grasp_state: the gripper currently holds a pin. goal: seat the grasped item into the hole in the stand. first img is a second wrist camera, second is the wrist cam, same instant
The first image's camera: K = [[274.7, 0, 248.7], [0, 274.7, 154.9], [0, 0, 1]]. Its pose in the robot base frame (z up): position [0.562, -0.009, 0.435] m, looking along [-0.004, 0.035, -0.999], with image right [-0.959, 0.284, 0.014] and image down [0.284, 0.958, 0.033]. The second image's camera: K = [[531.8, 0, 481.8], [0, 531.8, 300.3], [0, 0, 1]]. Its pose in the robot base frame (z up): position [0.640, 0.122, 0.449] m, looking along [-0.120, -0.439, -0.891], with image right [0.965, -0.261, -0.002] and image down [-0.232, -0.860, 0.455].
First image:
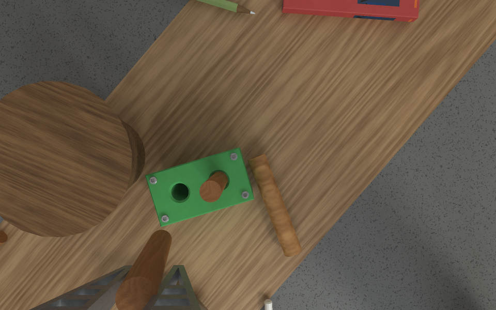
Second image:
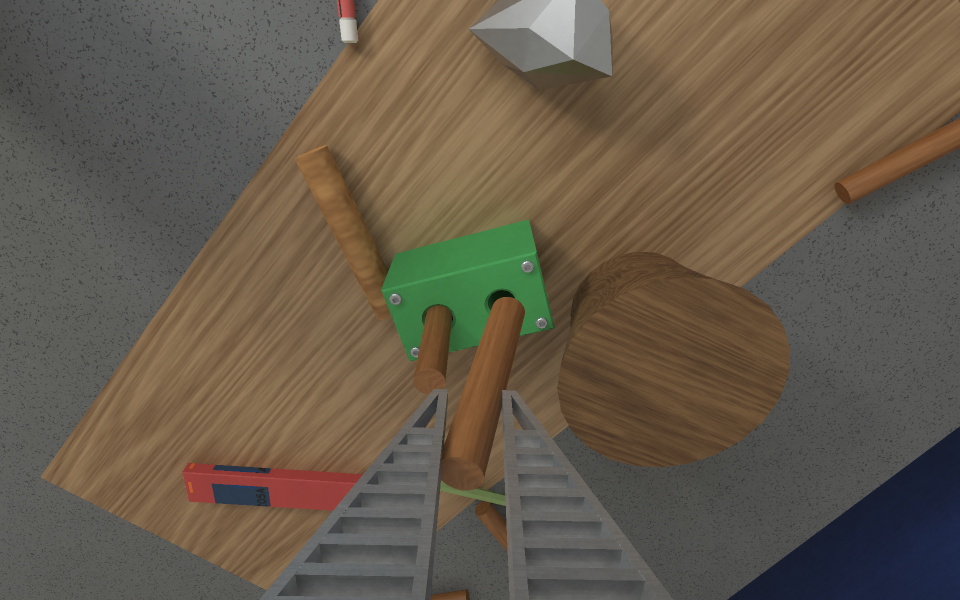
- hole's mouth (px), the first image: (179, 192)
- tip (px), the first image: (160, 240)
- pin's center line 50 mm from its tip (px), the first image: (148, 269)
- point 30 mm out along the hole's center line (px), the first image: (168, 200)
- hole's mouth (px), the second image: (501, 304)
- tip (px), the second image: (508, 311)
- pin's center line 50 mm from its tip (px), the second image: (480, 403)
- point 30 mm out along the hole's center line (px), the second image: (504, 337)
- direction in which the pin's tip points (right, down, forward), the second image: [0.20, -0.53, 0.82]
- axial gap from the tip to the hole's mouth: 45.5 mm
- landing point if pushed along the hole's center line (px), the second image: (504, 263)
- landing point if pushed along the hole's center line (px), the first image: (179, 219)
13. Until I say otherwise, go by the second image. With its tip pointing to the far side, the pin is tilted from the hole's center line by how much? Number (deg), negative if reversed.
-4.6
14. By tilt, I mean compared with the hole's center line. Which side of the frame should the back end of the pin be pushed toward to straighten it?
Right
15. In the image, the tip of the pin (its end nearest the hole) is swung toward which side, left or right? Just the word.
right
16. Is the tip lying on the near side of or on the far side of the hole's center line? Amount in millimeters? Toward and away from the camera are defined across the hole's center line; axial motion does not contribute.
near side, 20.6 mm
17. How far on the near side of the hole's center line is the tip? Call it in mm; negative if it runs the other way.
20.6
